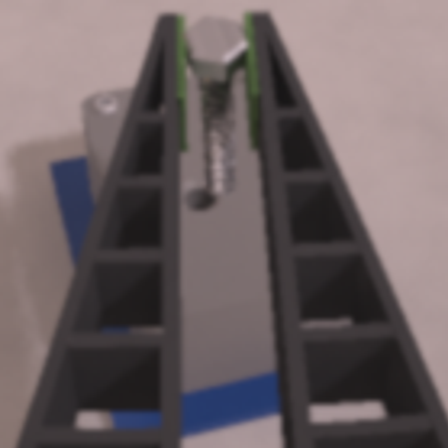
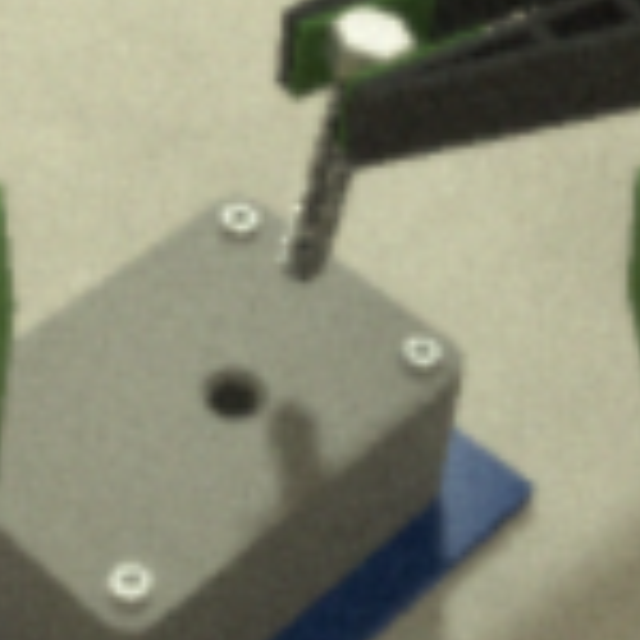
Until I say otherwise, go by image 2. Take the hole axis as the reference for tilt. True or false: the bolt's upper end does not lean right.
false
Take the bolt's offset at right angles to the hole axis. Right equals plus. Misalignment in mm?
6.9 mm
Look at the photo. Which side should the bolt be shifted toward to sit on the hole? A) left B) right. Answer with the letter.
A
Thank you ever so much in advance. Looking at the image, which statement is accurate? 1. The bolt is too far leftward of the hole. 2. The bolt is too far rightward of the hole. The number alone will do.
2
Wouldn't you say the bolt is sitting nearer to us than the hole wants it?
No
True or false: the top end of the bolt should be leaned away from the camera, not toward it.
False
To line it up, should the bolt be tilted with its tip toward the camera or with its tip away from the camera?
Tilt it 4° with its tip away from the camera.
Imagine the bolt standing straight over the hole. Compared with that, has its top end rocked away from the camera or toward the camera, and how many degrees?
Away from the camera, 4 degrees.
